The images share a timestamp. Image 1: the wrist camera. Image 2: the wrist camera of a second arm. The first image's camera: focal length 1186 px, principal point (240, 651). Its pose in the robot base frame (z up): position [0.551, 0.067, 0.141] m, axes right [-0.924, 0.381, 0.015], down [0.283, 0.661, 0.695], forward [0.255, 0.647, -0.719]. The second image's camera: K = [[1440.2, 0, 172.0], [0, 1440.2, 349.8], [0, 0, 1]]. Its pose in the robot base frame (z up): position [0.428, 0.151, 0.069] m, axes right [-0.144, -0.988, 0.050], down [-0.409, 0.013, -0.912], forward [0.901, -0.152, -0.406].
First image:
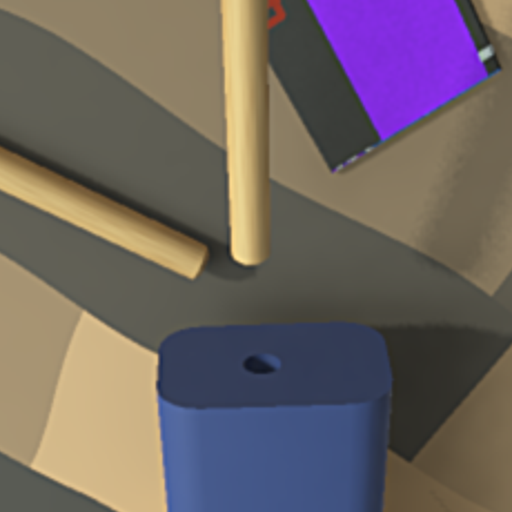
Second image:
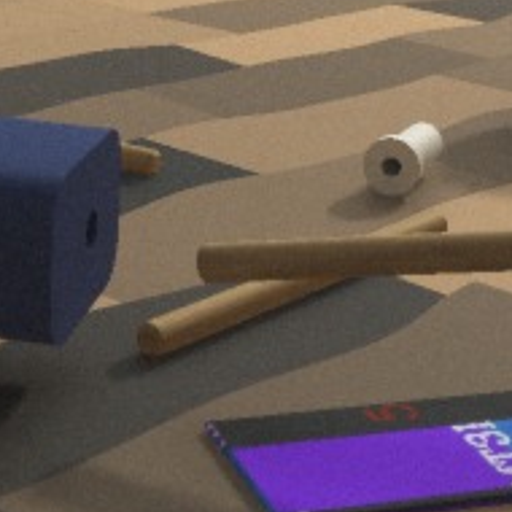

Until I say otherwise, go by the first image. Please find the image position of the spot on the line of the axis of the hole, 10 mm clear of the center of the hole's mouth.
(260, 284)

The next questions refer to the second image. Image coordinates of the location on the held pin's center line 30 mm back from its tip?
(483, 251)

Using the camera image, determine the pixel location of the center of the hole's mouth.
(91, 230)

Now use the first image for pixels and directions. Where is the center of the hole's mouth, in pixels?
(261, 364)

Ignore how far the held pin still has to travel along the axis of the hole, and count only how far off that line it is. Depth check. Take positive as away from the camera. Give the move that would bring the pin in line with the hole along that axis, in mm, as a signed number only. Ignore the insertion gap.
-2.6

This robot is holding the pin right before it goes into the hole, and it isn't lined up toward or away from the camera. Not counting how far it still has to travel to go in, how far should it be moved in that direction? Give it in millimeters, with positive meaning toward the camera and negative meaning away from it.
+2.6 mm

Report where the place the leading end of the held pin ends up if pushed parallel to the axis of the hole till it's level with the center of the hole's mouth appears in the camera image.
(253, 352)

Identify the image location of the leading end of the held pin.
(251, 257)

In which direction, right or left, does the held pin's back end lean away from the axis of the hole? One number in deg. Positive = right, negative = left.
0

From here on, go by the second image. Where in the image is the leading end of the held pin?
(199, 263)

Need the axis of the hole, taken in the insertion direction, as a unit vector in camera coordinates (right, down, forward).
[-0.97, -0.13, 0.18]

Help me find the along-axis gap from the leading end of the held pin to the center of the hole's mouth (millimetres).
12.0 mm

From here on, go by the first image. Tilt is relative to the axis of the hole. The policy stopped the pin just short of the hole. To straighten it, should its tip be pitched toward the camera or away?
Its tip should be pitched toward the camera.

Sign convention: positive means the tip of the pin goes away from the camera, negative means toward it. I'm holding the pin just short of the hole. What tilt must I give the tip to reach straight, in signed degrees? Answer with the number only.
-10

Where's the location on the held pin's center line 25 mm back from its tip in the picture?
(245, 31)

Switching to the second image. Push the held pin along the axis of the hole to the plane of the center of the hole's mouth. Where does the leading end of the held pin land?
(93, 250)

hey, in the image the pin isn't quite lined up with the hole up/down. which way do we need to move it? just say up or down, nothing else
up
